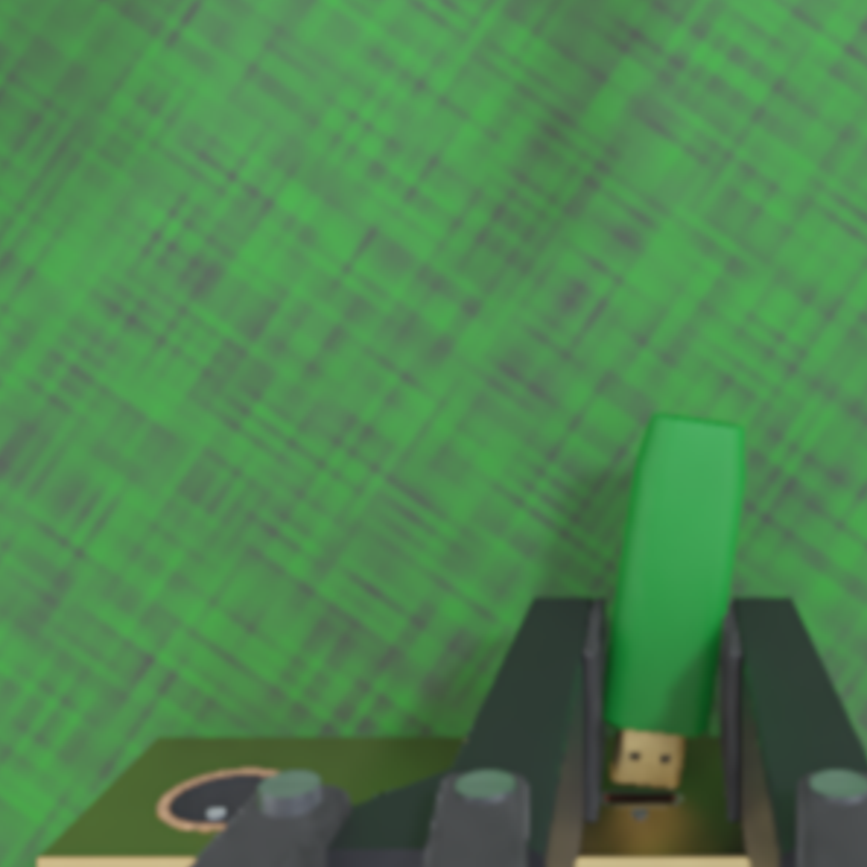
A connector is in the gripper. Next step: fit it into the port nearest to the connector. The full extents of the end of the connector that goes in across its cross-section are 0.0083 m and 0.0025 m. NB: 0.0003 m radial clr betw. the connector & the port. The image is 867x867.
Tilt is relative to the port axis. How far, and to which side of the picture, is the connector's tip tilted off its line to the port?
9° to the left
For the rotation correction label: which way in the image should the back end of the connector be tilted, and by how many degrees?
Left, 9°
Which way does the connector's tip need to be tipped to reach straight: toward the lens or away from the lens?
Away from the lens, by 3°.
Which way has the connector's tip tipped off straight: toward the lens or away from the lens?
Toward the lens, by 3°.
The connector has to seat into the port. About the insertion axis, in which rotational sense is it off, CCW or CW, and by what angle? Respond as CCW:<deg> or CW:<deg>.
CCW:8
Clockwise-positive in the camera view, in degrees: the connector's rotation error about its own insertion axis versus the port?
-8°
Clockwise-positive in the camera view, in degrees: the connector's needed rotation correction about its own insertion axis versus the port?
8°
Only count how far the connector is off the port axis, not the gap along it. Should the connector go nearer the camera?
Yes
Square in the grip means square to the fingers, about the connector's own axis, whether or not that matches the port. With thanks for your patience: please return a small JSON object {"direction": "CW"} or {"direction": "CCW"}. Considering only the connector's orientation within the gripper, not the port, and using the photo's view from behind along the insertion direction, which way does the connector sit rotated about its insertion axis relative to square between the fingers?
{"direction": "CCW"}
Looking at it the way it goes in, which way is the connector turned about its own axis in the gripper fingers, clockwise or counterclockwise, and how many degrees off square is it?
9° counterclockwise
